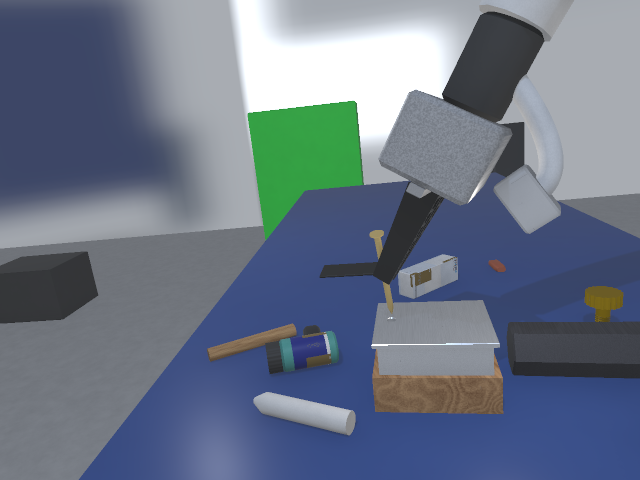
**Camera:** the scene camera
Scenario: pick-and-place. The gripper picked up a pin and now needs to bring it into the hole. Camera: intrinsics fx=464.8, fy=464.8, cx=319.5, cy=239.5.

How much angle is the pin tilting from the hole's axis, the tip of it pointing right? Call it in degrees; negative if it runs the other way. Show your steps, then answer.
Tip at [391, 313]
50 mm back along its center line: [381, 260]
If it were straight, that would be at [387, 252]
The difference has a component of 6.1 px left
At about 1.36 px/mm, that's 6.1 / 1.36 = 4.5 mm
Its back end leans asin(4.5 / 50) = 5° that way, so its tip points right
Answer: +5
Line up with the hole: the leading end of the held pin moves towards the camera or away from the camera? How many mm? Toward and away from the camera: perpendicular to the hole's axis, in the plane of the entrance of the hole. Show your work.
Tip at [391, 313], hole at [391, 319]
Gap along the axis ≈ 3.6 mm
Pushed straight in, it lands at [392, 318]
Its miss has a component of 1.3 px away from the camera
Scale that way ≈ 0.55 px/mm
Offset = 1.3 / 0.55 = 2.4 mm
Answer: Towards, 2.4 mm
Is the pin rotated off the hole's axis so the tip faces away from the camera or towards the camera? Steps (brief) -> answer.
If it were straight, the pin would be seen about 66° from end-on
It's seen about 52° from end-on
Its back end leans 66 - 52 = 14° towards the camera, so its tip points away from the camera
Answer: Away
